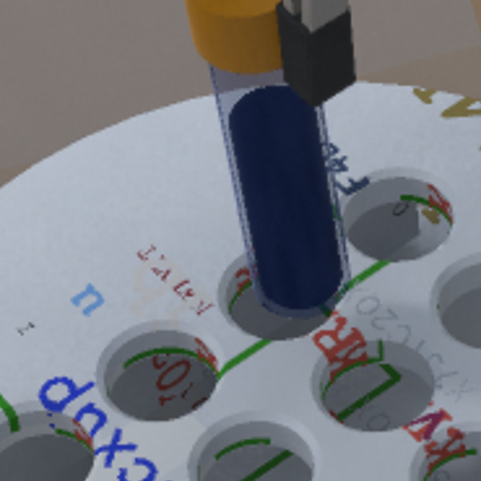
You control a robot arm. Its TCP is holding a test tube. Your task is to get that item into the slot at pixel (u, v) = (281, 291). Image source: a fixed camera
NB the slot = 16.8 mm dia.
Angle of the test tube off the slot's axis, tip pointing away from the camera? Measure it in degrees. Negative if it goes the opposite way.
0

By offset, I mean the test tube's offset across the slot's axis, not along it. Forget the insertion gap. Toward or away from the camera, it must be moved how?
Away from the camera

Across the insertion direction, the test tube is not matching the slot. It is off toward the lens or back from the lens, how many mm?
Toward the lens, 8 mm.

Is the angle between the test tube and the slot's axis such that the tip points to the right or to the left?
Right

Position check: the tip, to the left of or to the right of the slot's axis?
Right

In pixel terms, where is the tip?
[302, 283]

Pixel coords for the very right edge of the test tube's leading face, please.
[346, 277]

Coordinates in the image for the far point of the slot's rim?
[276, 248]

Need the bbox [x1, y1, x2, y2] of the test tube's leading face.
[258, 249, 346, 318]

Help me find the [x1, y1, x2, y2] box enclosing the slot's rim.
[224, 247, 337, 335]

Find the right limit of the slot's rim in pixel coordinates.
[337, 284]

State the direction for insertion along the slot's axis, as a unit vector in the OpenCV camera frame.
[0.05, 0.66, 0.75]

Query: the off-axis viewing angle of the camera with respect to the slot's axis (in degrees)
39 degrees

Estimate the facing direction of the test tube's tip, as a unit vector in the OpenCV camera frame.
[0.09, 0.65, 0.75]

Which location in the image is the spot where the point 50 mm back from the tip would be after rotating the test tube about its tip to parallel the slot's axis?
[275, 45]

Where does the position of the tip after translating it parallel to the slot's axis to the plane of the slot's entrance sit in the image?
[307, 330]
